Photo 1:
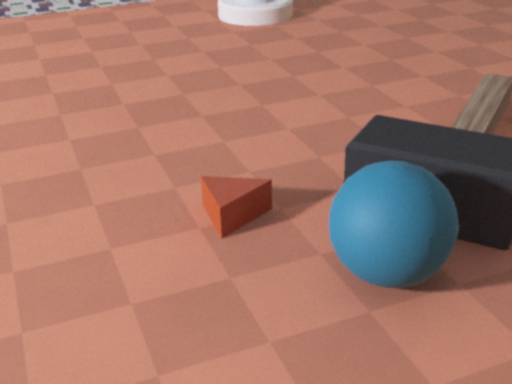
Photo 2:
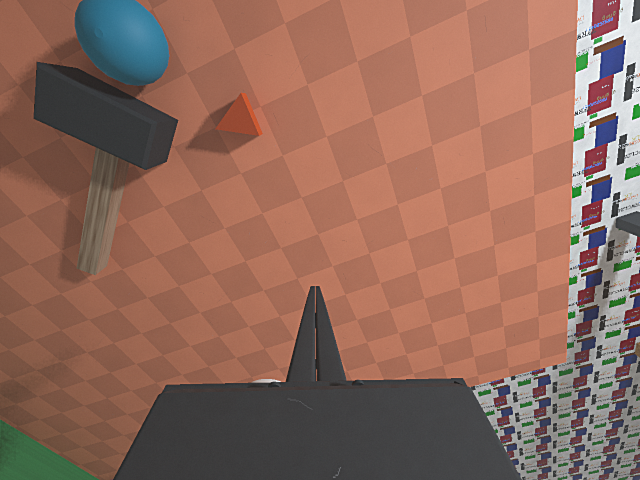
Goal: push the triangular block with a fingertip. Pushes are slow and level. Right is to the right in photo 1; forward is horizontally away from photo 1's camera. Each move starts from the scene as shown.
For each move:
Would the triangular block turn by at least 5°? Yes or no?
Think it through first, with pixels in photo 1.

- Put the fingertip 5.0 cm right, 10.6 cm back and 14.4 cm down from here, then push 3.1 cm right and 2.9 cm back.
Center of mass: (231, 202)
Path: (190, 200) to (240, 225)
Looking along the push, its line passes 1.8 cm right of the center of mass.
Pushing on the right turns it counterclockwise.
Answer: Yes

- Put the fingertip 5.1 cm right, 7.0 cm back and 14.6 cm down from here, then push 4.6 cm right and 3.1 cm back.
Center of mass: (231, 202)
Path: (197, 175) to (269, 197)
Looking along the push, its line passes 1.5 cm left of the center of mass.
Pushing on the left turns it clockwise.
Answer: Yes
